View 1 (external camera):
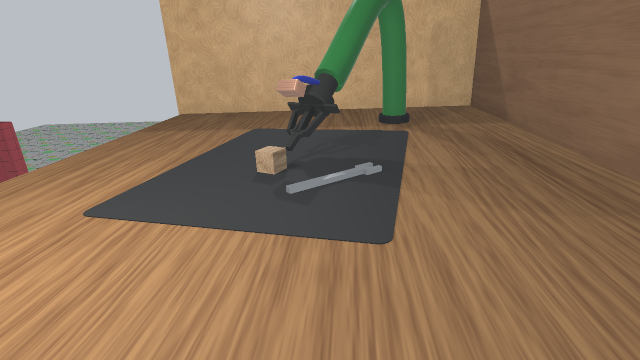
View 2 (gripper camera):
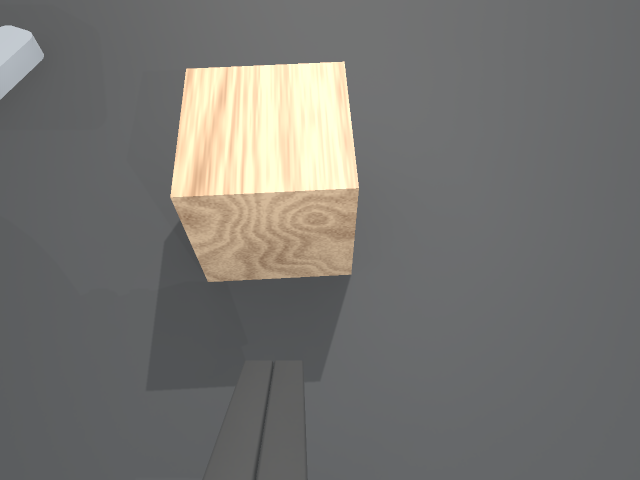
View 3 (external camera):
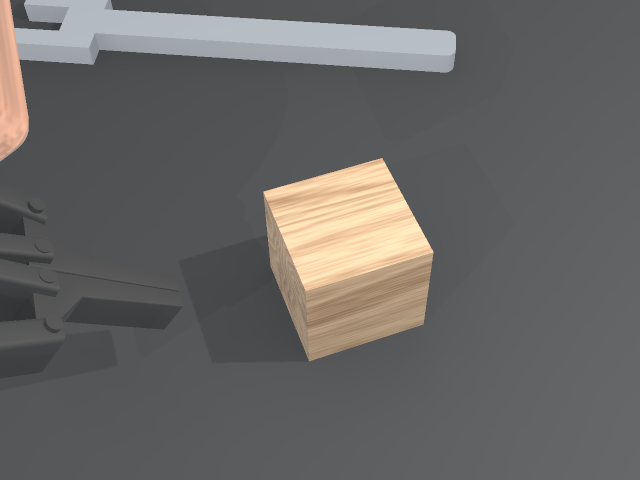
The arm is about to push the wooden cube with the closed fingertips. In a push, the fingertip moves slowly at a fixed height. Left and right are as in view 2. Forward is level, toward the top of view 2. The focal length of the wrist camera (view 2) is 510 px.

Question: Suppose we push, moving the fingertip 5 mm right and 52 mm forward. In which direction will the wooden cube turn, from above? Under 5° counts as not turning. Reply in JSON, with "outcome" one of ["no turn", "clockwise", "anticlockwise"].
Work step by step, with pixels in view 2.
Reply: The push goes from (274, 386) to (304, 175).
In view 2, it goes mostly up.
The center of mass is at (273, 177). Projected to the push's height, it's at (270, 161).
The push's line passes right of the center of mass.
Pushing up, right of the center of mass, turns it counterclockwise.
Answer: {"outcome": "anticlockwise"}

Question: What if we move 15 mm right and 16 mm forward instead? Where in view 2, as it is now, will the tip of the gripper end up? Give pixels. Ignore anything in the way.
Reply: (351, 310)
